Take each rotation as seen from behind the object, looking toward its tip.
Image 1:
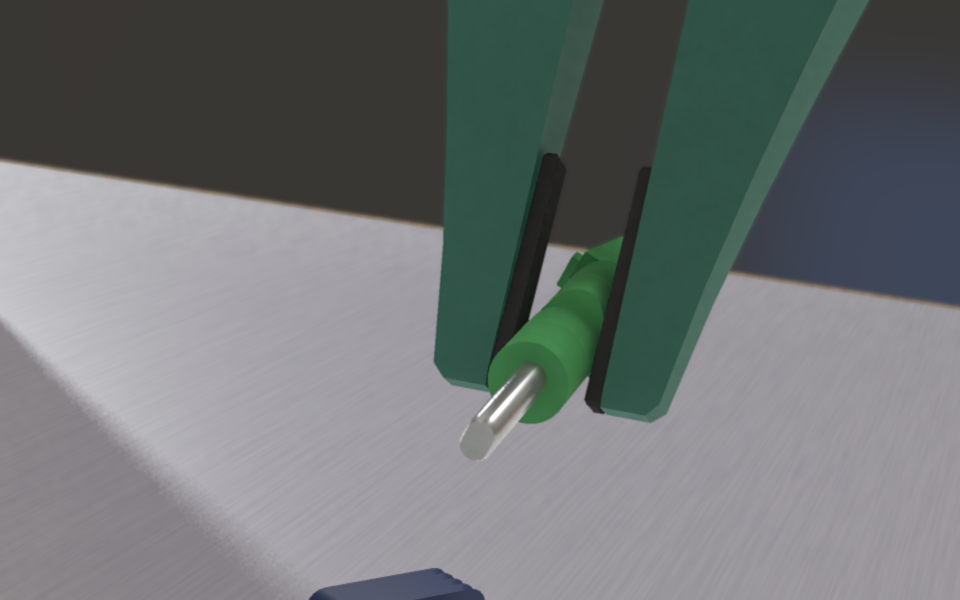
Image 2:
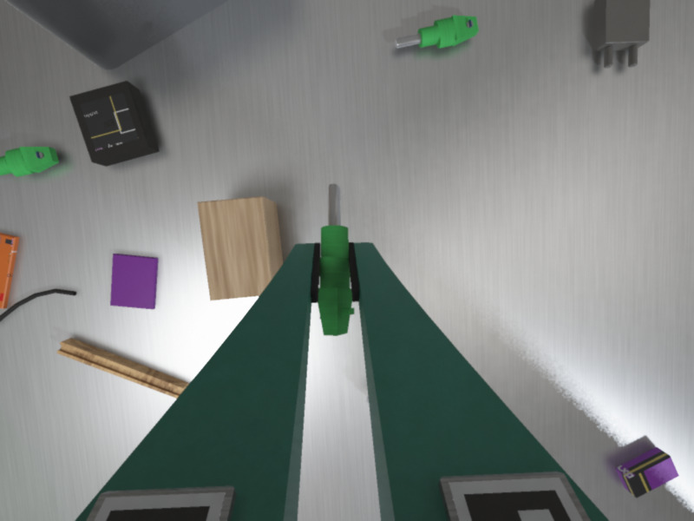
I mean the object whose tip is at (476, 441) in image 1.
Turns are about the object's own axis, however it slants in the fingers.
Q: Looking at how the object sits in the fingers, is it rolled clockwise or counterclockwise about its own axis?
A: Counterclockwise
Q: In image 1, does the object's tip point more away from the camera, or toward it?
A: Toward
